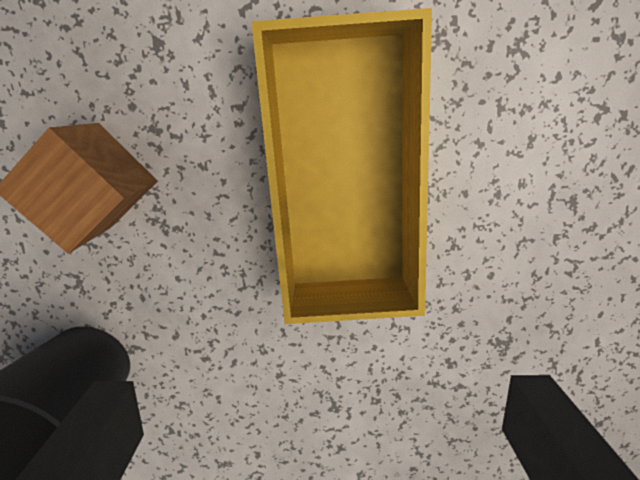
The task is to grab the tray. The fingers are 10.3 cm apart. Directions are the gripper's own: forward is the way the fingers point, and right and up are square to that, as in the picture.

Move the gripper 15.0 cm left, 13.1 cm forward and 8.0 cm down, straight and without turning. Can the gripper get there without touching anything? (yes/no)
no
